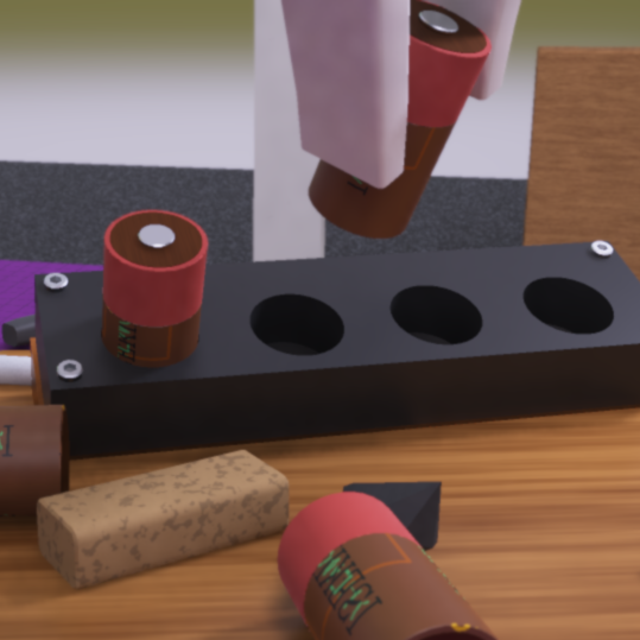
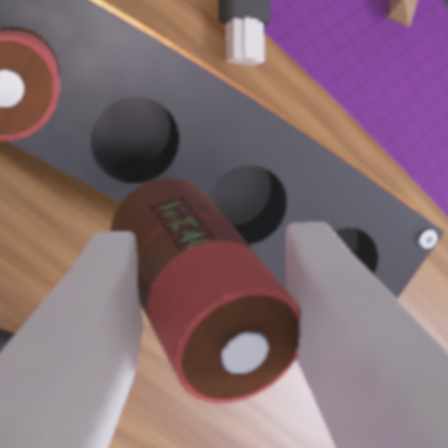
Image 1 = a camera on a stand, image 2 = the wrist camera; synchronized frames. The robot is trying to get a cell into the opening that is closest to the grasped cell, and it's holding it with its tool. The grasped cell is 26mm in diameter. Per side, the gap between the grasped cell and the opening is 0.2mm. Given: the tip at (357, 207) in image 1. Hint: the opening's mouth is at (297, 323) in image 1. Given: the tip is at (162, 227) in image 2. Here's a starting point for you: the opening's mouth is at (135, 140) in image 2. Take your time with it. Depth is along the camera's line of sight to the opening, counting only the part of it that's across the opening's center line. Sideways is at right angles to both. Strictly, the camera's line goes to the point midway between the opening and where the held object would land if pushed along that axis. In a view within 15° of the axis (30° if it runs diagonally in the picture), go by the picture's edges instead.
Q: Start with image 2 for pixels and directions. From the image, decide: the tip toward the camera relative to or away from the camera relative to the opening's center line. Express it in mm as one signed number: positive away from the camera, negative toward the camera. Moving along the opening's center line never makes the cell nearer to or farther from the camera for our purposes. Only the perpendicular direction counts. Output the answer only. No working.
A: 10.8
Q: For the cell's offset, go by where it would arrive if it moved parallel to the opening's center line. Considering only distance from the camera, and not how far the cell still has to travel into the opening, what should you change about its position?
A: Move it closer to the camera
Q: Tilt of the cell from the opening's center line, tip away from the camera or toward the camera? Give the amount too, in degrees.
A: Toward, 10°
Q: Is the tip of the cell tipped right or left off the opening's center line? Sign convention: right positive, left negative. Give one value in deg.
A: -5
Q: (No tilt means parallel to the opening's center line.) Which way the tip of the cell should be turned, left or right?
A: It should be turned to the right.
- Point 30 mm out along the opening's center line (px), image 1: (312, 236)
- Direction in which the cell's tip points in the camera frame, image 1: [-0.28, 0.74, 0.61]
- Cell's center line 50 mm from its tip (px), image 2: (243, 350)
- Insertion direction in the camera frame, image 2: [-0.13, -0.39, 0.91]
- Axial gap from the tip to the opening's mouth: 44.7 mm
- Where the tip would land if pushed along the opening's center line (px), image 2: (140, 177)
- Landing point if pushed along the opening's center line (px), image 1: (330, 343)
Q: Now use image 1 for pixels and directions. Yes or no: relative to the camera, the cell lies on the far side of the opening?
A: No
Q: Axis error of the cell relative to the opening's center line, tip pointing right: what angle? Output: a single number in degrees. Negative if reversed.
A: -11
